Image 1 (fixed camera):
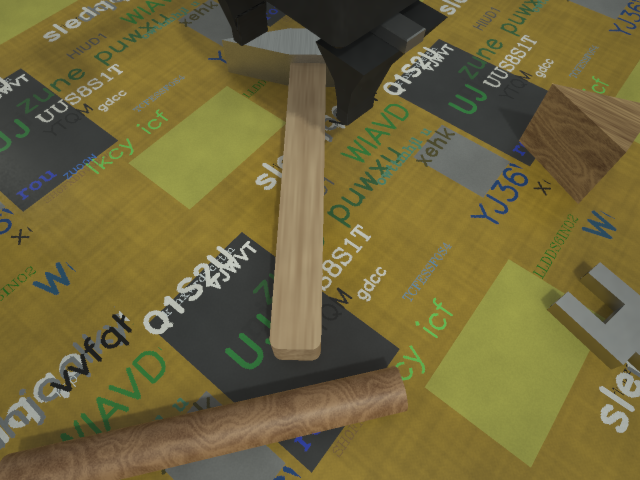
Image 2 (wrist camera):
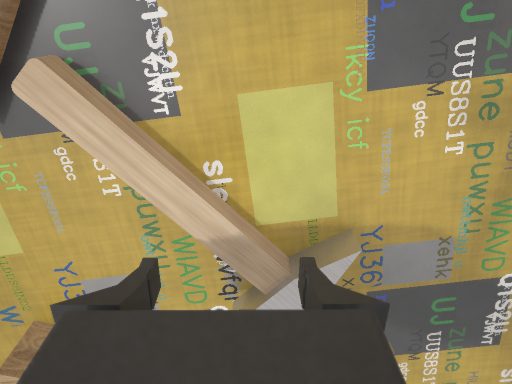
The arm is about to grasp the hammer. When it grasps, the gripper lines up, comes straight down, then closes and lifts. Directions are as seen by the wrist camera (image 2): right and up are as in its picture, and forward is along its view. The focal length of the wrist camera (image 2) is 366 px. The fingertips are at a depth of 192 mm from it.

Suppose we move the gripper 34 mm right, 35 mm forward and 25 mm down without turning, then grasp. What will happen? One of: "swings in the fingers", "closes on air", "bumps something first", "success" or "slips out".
closes on air

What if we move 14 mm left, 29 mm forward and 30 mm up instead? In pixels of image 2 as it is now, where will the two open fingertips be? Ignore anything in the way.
(149, 211) and (270, 211)

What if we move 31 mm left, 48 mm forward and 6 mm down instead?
(132, 264) and (243, 264)

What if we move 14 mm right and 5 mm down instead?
(186, 282) and (325, 282)

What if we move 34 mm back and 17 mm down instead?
(138, 328) and (307, 327)
